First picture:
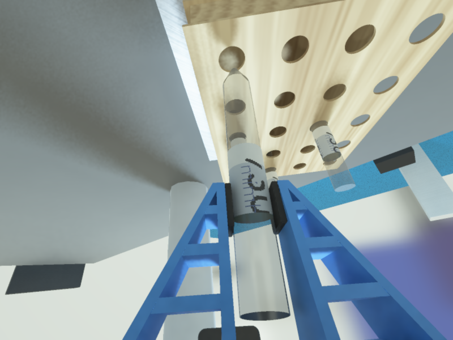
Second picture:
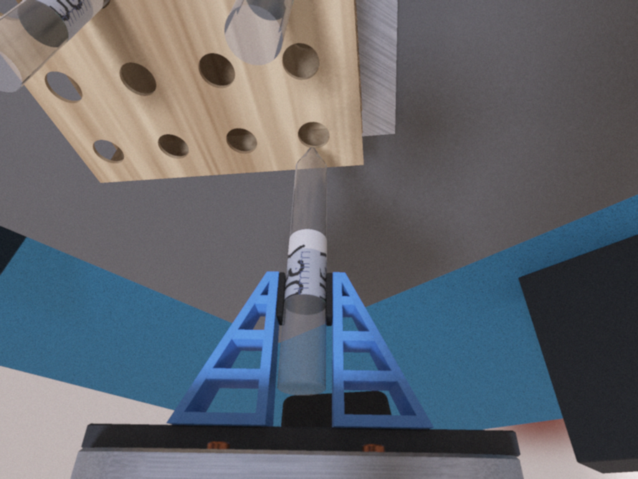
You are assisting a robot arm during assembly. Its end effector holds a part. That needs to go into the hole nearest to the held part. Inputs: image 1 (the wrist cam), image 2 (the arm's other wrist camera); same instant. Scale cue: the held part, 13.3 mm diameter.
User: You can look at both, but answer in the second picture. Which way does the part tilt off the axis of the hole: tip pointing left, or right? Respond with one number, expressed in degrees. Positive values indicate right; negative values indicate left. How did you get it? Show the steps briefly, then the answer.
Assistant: Tip at [312, 150]
50 mm back along its center line: [308, 239]
If it were straight, that would be at [302, 239]
The difference has a component of 5.4 px right
At about 2.79 px/mm, that's 5.4 / 2.79 = 1.9 mm
Its tail end leans asin(1.9 / 50) = 2° that way, so its tip points left
=> -2
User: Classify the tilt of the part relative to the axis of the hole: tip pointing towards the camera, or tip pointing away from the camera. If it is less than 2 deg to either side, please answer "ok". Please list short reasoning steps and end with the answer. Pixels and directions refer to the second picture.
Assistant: If it were straight, the part would be seen about 39° from end-on
It's seen about 38° from end-on
Its tail end leans 39 - 38 = 1° towards the camera, so its tip points away from the camera
=> ok
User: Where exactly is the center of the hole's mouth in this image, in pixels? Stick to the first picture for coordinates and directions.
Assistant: [231, 60]
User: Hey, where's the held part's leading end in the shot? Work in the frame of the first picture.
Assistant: [234, 70]
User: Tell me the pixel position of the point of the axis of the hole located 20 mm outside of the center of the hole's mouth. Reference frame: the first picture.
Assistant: [236, 84]
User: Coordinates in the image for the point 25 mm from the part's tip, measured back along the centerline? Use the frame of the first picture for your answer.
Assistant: [238, 105]
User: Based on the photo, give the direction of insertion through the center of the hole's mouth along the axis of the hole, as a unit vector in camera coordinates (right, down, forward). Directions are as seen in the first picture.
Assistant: [-0.10, -0.87, 0.48]
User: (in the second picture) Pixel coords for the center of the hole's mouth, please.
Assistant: [313, 135]
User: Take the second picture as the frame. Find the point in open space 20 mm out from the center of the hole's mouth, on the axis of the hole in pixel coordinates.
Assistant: [310, 164]
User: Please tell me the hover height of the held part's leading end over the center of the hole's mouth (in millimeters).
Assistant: 10.0
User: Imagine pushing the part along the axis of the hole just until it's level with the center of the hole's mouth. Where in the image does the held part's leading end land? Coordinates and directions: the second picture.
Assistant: [313, 136]
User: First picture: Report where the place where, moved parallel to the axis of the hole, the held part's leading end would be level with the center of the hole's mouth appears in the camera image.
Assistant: [232, 59]
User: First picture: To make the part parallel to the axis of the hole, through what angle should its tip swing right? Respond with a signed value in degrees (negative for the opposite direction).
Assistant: -2
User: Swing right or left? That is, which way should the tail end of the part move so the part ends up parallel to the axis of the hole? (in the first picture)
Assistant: right
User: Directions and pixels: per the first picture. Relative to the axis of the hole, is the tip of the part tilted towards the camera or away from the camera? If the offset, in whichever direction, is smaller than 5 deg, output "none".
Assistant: none
